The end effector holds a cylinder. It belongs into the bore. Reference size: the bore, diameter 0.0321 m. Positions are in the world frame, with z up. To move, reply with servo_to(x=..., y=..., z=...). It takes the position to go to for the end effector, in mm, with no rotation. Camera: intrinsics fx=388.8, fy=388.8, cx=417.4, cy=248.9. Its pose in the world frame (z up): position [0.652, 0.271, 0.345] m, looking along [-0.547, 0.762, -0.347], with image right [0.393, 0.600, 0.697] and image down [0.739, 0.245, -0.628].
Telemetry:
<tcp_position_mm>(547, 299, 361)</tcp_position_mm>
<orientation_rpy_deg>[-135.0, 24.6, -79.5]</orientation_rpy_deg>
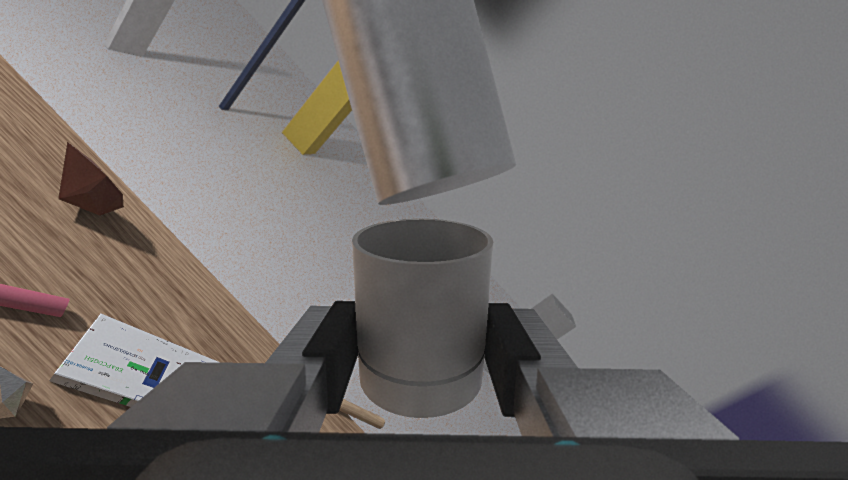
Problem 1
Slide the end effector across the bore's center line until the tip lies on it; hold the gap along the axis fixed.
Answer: servo_to(x=534, y=306, z=356)
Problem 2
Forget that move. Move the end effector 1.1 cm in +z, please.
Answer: servo_to(x=547, y=299, z=372)
